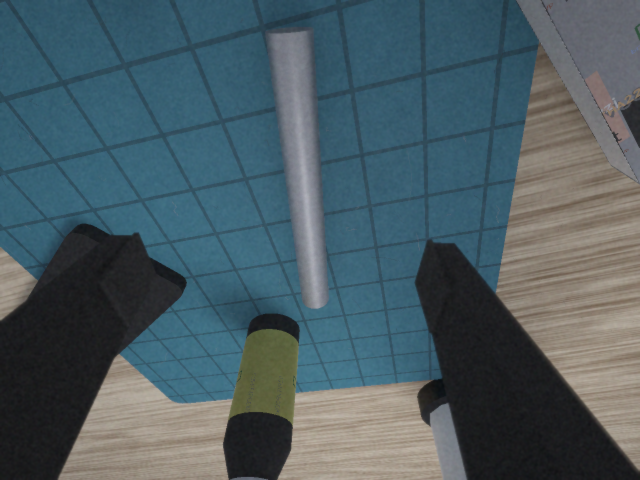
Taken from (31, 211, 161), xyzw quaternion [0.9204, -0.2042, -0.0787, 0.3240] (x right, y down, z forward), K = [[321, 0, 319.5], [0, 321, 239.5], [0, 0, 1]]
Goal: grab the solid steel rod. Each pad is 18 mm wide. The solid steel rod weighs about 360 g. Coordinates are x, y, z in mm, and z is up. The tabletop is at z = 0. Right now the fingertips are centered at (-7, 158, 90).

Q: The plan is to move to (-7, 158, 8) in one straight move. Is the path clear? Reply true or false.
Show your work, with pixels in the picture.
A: Path of the gripper's tip: (284, 258) to (300, 147)
Height above the table: 90 mm to 8 mm
Nothing is in the way.
Answer: true

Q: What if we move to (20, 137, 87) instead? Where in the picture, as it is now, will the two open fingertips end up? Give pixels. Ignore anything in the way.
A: (265, 265) and (518, 271)

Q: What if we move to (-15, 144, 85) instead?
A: (167, 278) and (403, 283)

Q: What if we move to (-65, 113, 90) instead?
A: (122, 368) and (312, 372)

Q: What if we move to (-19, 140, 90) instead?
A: (159, 301) and (397, 307)

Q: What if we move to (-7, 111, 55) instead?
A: (253, 272) and (427, 276)
